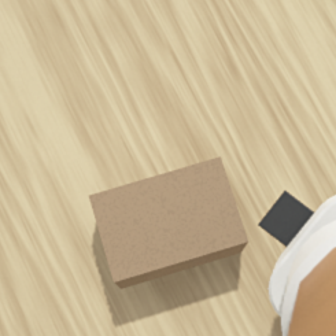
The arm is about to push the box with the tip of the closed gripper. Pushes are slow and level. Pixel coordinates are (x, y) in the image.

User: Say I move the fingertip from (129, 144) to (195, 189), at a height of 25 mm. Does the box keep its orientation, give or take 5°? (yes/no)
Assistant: no
